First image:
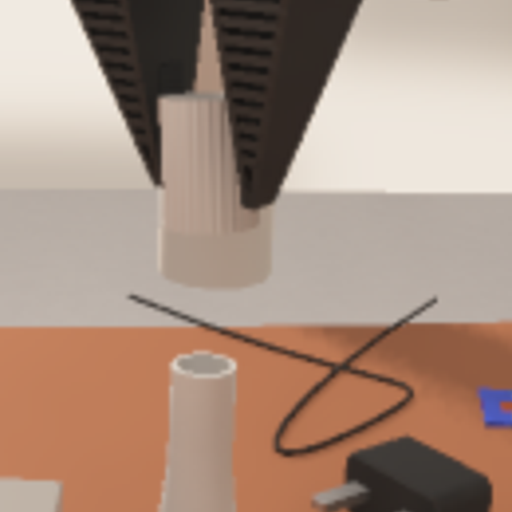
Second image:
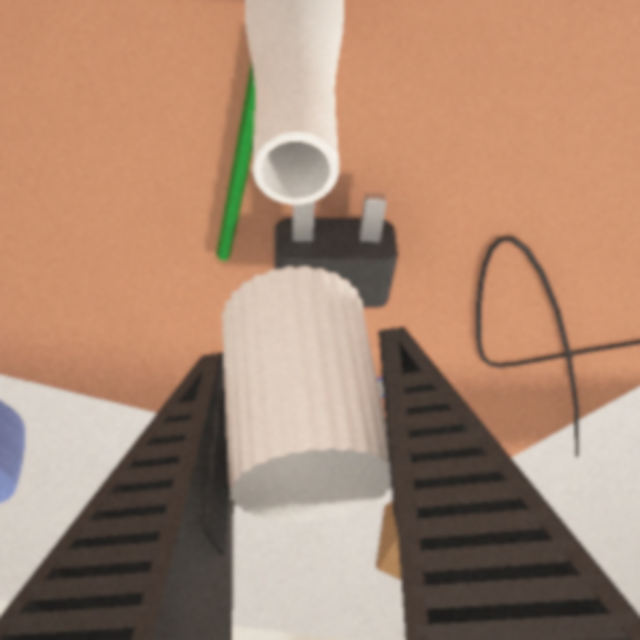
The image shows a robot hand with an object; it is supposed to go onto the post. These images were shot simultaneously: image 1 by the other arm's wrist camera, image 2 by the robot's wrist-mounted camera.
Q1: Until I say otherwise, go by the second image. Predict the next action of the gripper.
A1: Tilt the object's tail end 5° left, pivoting on its leading end. Move the object 0.7 mm right. Then push it straight on.
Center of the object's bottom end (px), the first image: [211, 224]
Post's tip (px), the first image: [204, 364]
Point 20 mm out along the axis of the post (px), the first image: [207, 278]
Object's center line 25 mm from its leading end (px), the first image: [208, 108]
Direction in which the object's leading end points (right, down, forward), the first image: [0.03, 0.98, 0.17]
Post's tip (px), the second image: [295, 171]
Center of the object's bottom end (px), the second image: [292, 317]
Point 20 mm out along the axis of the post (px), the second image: [296, 256]
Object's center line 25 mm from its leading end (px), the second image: [311, 470]
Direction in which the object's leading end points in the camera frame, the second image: [-0.10, -0.84, 0.54]
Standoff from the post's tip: 32.2 mm
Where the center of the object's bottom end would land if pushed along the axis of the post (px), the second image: [291, 170]
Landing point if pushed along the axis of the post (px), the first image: [205, 365]
